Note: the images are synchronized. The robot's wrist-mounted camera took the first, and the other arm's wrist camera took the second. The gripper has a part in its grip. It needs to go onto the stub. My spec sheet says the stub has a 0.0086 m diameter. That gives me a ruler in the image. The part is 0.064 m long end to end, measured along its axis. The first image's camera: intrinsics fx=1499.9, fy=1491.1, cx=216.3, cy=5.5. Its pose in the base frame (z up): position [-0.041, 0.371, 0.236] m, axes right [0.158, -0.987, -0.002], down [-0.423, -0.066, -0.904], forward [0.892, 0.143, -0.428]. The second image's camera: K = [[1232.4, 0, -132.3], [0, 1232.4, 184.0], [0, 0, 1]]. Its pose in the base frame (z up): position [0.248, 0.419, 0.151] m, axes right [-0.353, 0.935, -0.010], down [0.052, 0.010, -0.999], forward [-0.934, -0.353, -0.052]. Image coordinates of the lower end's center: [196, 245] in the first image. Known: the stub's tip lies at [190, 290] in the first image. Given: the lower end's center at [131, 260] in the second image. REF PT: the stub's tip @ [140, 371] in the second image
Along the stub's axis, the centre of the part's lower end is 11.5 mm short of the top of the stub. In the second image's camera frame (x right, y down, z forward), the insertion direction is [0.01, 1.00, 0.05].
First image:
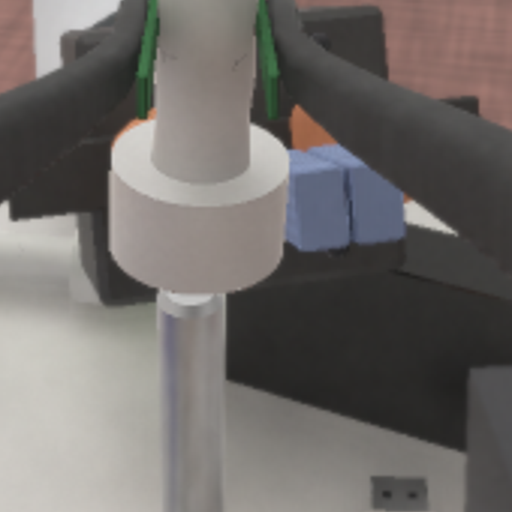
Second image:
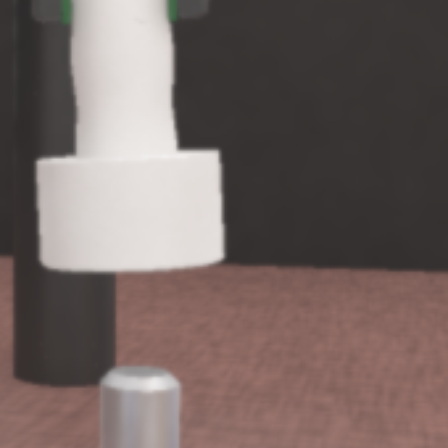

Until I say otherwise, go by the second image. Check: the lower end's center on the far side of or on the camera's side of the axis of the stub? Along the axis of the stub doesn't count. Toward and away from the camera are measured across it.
Far side
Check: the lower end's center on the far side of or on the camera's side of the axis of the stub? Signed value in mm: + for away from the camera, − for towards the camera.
7
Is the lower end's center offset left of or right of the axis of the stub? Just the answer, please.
Left
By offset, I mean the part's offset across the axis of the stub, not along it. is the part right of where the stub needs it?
no
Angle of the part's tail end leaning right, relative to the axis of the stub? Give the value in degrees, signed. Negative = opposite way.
-3
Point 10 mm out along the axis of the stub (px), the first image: [189, 223]
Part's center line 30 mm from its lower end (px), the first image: [207, 17]
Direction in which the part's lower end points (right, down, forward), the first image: [-0.05, 0.90, 0.42]
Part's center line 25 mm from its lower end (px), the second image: [121, 43]
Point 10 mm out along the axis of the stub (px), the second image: [140, 281]
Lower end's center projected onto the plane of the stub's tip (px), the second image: [131, 359]
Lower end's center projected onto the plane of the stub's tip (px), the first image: [197, 323]
